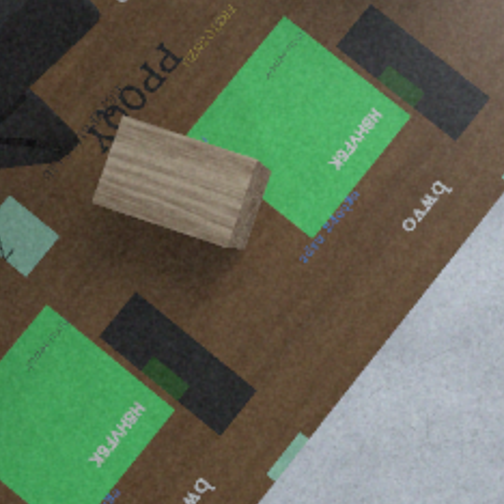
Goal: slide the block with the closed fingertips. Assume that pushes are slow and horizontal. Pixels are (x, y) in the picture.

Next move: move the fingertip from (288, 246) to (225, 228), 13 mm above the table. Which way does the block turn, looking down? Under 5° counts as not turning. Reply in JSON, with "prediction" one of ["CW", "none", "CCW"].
{"prediction": "CW"}
